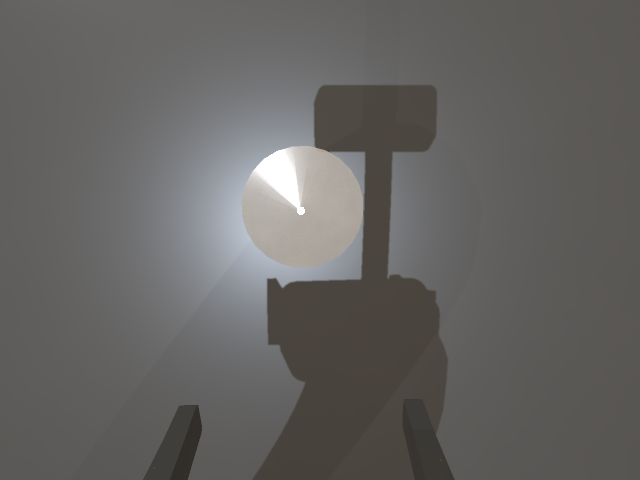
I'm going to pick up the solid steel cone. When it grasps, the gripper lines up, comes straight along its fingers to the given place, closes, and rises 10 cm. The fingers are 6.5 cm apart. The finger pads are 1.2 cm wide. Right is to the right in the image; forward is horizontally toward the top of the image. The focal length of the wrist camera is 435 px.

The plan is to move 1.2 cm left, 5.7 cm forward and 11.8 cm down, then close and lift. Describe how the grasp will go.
It slips out of the fingers as they lift.

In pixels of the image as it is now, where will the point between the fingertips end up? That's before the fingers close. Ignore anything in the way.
(288, 209)

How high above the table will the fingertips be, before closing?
1.3 cm

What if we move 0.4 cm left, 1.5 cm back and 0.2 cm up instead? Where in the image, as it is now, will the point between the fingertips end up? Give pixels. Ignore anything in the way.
(287, 460)

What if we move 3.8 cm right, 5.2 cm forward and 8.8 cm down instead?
(382, 222)

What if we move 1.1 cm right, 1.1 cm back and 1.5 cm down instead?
(335, 419)

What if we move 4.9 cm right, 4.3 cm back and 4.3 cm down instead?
(418, 452)

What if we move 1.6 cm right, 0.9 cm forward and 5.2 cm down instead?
(344, 329)

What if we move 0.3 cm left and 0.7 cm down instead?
(292, 402)
